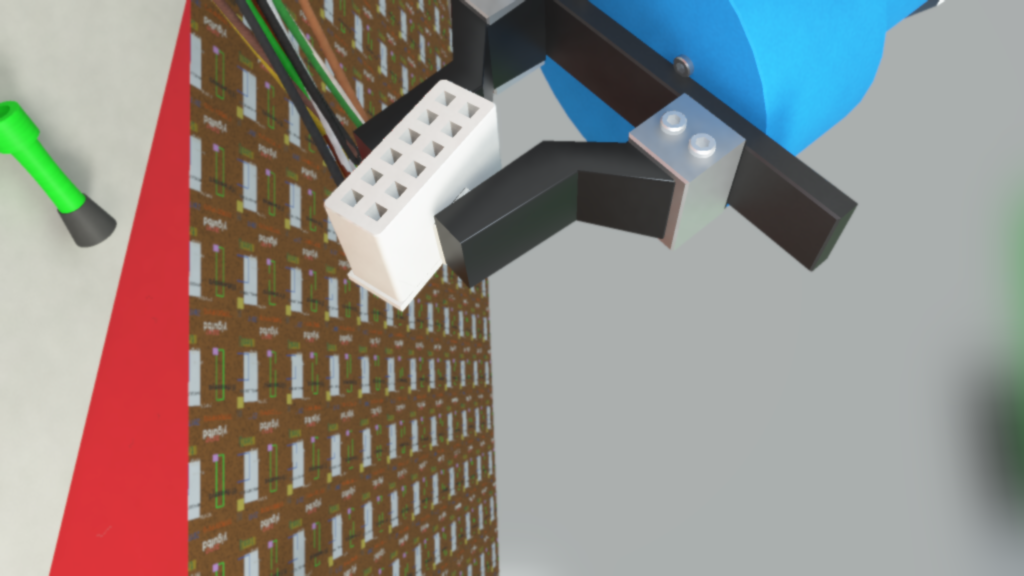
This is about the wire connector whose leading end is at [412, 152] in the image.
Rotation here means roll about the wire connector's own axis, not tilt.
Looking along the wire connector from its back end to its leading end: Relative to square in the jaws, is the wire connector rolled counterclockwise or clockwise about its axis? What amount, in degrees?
clockwise, 16°
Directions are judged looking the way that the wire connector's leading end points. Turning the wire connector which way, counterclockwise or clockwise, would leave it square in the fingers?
counterclockwise
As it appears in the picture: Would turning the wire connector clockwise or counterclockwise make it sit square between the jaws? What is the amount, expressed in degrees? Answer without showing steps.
clockwise, 16°
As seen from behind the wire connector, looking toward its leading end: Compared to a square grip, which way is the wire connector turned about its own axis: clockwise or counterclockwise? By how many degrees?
clockwise, 16°
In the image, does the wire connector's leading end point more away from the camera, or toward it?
toward
